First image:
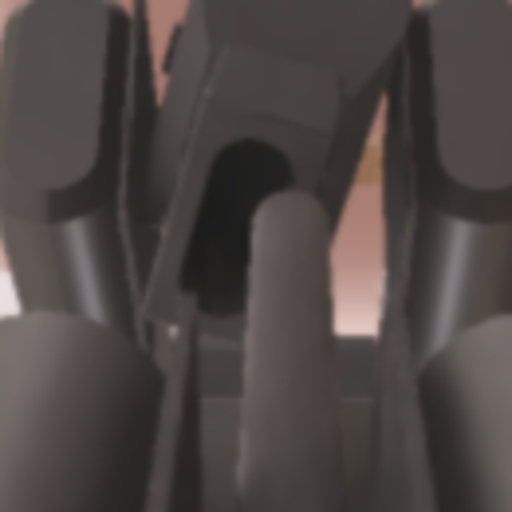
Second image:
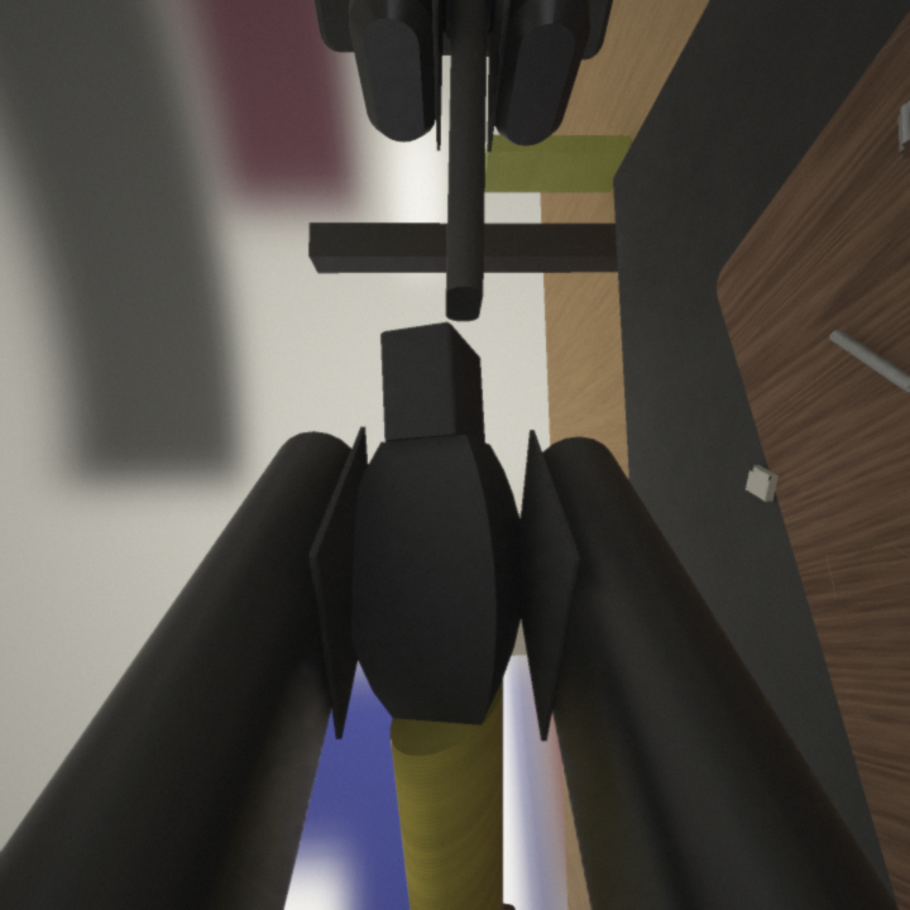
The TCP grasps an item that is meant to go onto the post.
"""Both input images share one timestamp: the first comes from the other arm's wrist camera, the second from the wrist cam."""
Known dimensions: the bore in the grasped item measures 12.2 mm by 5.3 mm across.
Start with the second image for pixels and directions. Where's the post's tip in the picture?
(463, 305)
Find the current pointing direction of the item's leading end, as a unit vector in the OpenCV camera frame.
[-0.05, -1.00, 0.08]
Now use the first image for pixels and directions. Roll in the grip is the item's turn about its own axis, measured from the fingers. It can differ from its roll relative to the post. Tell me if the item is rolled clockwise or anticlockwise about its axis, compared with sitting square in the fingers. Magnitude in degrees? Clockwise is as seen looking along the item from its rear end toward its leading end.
anticlockwise, 17°
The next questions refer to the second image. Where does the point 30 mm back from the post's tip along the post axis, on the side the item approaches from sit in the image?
(459, 551)
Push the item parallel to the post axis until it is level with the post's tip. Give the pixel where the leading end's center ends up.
(435, 309)
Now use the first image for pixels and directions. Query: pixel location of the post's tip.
(291, 281)
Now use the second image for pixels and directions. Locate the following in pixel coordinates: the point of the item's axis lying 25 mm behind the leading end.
(445, 546)
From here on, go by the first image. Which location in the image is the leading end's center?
(235, 230)
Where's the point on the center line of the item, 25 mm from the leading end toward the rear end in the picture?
(269, 107)
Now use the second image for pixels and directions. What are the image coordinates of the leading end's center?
(435, 345)
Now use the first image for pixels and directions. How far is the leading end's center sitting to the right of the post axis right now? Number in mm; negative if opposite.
-3
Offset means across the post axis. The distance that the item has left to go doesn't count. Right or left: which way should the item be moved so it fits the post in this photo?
right
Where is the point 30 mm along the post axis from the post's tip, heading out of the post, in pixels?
(291, 121)
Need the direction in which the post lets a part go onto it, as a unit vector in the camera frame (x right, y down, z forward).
[0.00, 0.44, -0.90]
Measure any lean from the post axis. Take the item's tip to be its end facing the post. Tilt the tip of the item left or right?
Right
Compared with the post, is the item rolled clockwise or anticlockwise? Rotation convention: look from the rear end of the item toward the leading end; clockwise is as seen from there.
anticlockwise
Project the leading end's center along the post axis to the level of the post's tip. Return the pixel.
(232, 260)
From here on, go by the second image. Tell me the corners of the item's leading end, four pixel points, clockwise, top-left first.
(378, 331), (450, 320), (481, 356), (423, 363)
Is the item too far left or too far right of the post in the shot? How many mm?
Left, 3 mm
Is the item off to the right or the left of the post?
It's off to the left.
